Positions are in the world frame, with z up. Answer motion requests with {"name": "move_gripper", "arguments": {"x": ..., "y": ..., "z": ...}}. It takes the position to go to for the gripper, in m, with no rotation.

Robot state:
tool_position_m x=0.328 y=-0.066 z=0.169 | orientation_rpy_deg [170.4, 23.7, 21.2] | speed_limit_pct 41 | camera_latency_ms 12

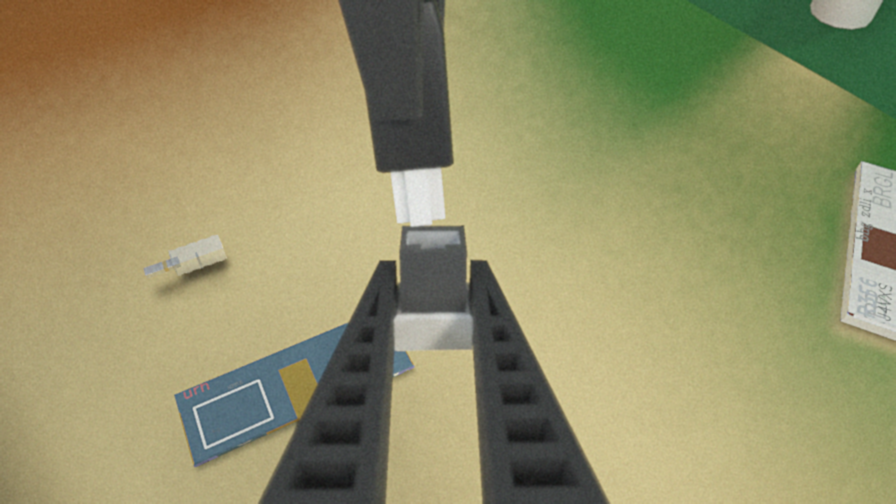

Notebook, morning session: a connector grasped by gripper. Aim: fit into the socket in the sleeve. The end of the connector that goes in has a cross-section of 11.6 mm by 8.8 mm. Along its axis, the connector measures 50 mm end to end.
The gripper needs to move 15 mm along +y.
{"name": "move_gripper", "arguments": {"x": 0.328, "y": -0.051, "z": 0.169}}
